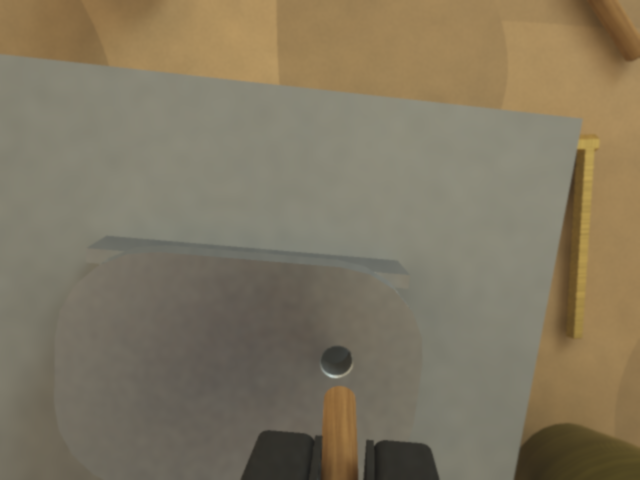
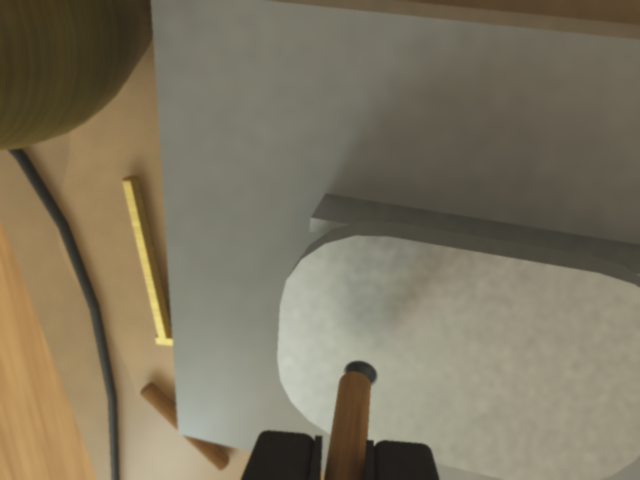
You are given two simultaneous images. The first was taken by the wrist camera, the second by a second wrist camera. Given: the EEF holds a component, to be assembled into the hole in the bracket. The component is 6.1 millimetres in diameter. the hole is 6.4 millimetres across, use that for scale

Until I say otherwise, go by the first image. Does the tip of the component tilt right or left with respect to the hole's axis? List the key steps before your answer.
Tip at (339,398)
20 mm back along its center line: (338,471)
If it were straight, that would be at (352,460)
The difference has a component of 15.7 px left
At about 6.39 px/mm, that's 15.7 / 6.39 = 2.5 mm
Its rear end leans asin(2.5 / 20) = 7° that way, so its tip points right
Final answer: right
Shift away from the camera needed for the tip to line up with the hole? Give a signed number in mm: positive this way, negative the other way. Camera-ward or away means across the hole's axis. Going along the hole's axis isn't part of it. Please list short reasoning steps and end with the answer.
The first image: tip at (339,398), hole at (336,361)
The second image: tip at (355,383), hole at (360,374)
Let g be the gap along the axis, d the offset away from the first image's camera, and s the offset to the right in the first image
s ≈ -0.9 mm
In the first image it looks 6.8 mm out along the axis: 0.42 g + 0.91 d + 0.01 s = 6.8
In the second image it looks 1.9 mm out along the axis: 0.66 g - 0.7 d + 0.28 s = 1.9
Solving: g = 7.5 mm, d = 4.0 mm
Final answer: -4.0
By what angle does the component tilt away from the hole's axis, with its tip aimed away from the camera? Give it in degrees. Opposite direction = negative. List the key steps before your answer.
Tip at (339,398)
20 mm back along its center line: (338,471)
If it were straight, that would be at (352,460)
The difference has a component of 9.2 px away from the camera
At about 5.68 px/mm, that's 9.2 / 5.68 = 1.6 mm
Its rear end leans asin(1.6 / 20) = 5° that way, so its tip points towards the camera
Final answer: -5
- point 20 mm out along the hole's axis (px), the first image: (347,411)
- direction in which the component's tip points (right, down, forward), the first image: [0.04, -0.30, 0.95]
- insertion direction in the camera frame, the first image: [-0.06, -0.20, 0.98]
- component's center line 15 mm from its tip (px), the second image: (349,438)
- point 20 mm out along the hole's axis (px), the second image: (341,450)
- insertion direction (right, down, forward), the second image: [0.23, -0.44, 0.87]
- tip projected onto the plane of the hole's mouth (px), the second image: (361,358)
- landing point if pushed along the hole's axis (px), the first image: (336,380)
